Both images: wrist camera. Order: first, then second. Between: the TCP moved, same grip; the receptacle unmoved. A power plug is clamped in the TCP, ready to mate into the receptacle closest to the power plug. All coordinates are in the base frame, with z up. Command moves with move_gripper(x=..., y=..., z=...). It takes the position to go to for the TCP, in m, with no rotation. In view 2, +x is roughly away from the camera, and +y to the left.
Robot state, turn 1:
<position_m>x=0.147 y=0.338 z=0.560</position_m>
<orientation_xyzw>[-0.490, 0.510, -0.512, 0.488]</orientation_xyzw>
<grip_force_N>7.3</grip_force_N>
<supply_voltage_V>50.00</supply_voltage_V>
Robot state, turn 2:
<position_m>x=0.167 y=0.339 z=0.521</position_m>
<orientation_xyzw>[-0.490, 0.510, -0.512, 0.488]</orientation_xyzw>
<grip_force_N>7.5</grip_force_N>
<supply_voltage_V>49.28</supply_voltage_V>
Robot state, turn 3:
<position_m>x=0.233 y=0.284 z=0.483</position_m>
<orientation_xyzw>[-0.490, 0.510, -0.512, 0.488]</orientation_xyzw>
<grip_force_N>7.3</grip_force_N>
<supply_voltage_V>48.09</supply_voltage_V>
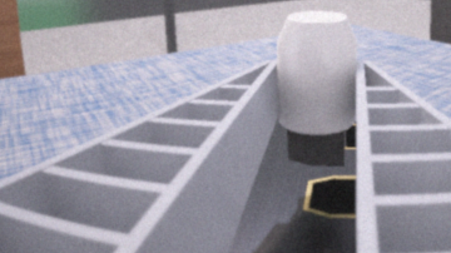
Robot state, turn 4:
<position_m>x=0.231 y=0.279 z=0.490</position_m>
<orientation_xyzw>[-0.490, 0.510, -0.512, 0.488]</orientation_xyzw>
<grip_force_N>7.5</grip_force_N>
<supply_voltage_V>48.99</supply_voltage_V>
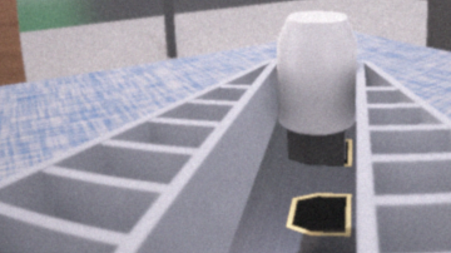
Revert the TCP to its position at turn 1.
move_gripper(x=0.147, y=0.338, z=0.560)
